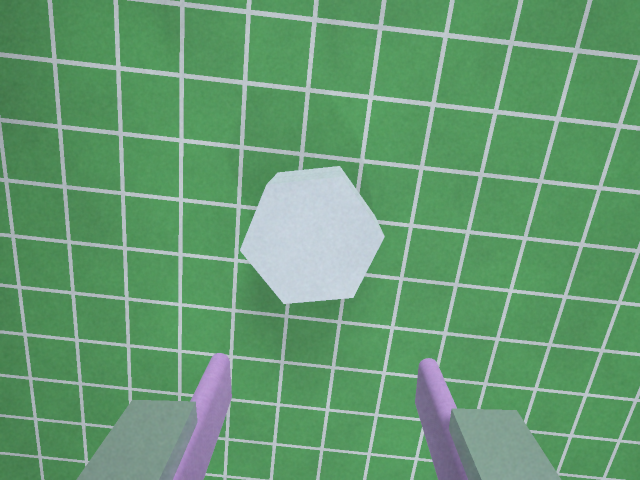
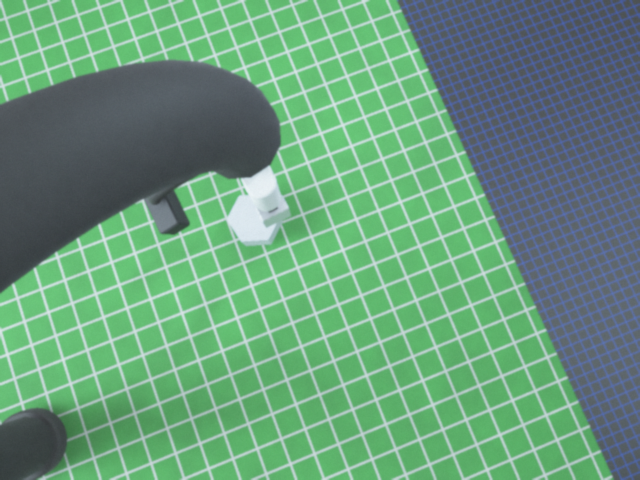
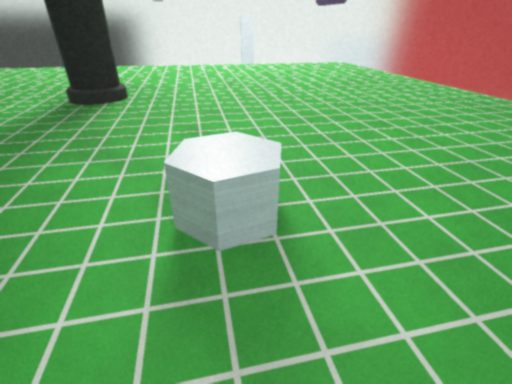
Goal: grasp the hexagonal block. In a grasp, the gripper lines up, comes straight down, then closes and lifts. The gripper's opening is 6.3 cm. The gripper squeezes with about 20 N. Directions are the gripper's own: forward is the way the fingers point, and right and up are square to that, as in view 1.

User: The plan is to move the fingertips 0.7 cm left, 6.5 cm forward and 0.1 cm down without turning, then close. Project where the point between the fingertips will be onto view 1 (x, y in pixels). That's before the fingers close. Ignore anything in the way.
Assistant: [312, 299]

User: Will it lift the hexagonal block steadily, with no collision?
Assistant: No.

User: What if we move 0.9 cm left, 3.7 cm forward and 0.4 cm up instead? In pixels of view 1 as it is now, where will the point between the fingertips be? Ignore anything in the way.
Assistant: [303, 317]

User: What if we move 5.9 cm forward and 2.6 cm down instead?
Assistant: [324, 350]
